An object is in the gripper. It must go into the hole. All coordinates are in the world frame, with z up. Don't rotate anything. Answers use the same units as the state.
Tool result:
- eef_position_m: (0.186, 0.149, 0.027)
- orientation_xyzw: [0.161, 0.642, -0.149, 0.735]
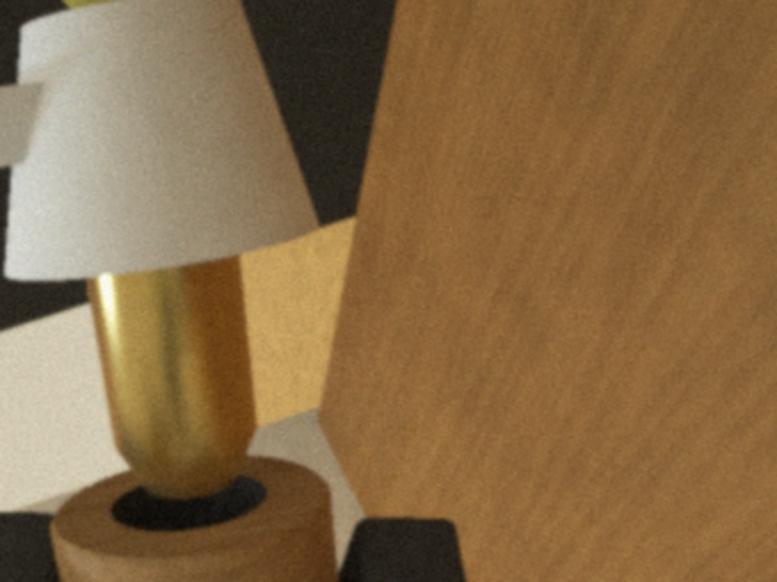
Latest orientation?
[0.161, 0.642, -0.149, 0.735]
